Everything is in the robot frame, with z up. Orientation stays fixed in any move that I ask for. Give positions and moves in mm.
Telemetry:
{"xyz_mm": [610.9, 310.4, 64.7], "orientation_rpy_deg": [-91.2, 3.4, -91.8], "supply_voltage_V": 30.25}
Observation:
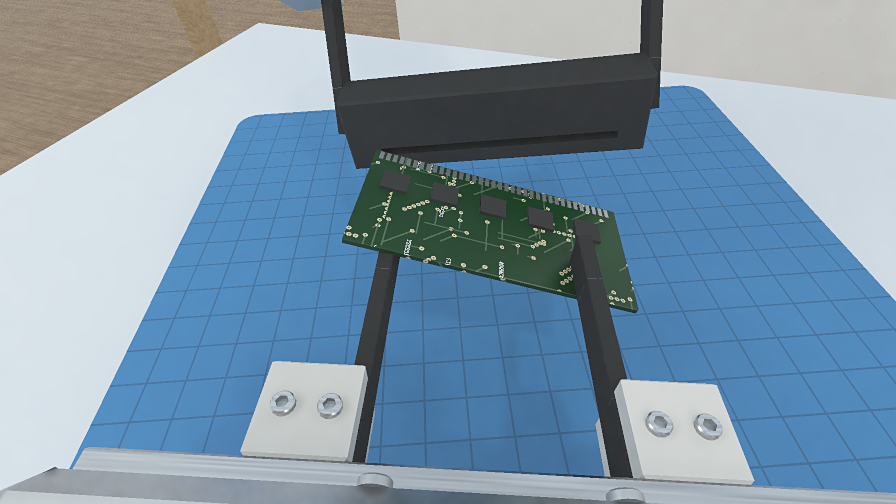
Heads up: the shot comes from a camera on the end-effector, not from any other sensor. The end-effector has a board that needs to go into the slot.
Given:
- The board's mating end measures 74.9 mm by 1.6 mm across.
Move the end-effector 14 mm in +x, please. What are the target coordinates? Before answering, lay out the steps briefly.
Now at [610.9, 310.4, 64.7]
Move by [14.0, 0.0, 0.0]
x: 610.9 + 14.0 = 624.9
y: 310.4 + 0.0 = 310.4
z: 64.7 + 0.0 = 64.7
So: [624.9, 310.4, 64.7]
